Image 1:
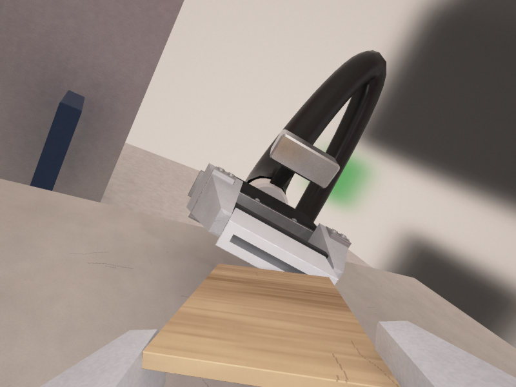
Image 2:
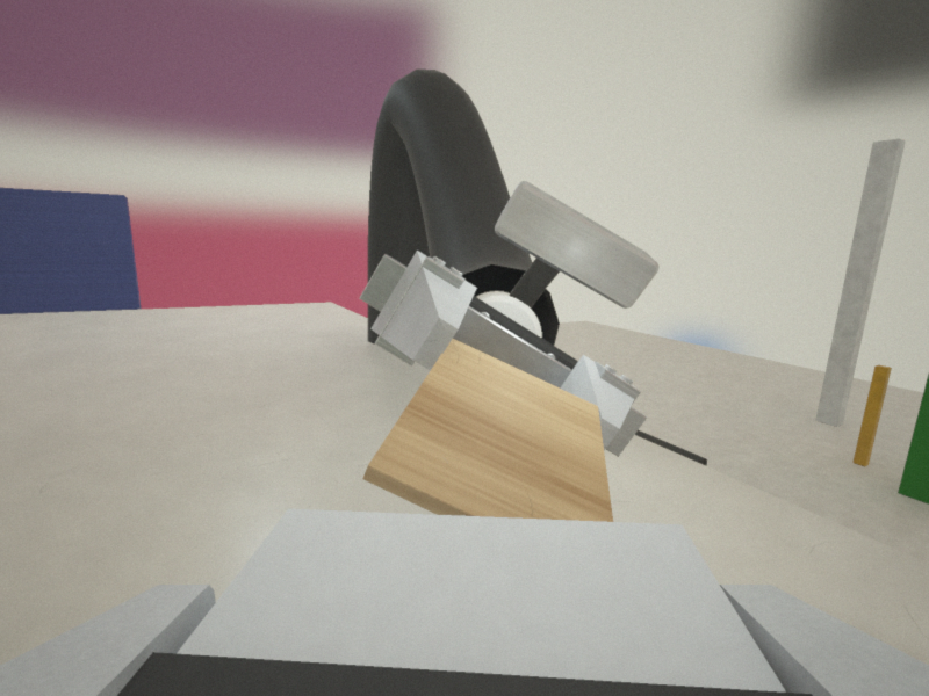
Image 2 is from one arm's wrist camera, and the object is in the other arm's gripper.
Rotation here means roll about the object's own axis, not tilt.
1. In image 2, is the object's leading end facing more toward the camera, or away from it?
toward

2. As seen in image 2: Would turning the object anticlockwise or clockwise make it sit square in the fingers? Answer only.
clockwise

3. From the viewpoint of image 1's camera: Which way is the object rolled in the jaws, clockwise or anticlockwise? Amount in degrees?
clockwise, 8 degrees

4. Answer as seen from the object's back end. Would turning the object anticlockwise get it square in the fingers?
yes
